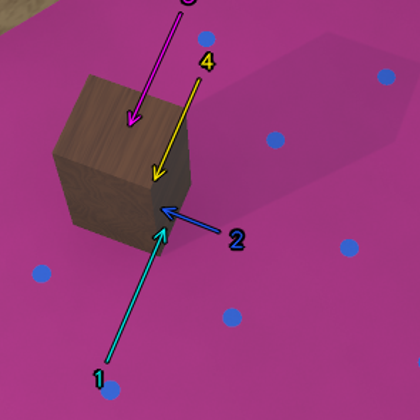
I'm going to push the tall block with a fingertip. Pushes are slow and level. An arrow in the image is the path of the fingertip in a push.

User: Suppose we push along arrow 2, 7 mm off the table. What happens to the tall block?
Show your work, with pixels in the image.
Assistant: The push goes from (218, 231) to (163, 209).
In the image, it goes mostly left.
The center of mass is at (126, 169). Projected to the push's height, it's at (131, 196).
The push's line passes through the center of mass.
Pushing left, through the center of mass, slides it with almost no turn.
Answer: It slides along with almost no turn.
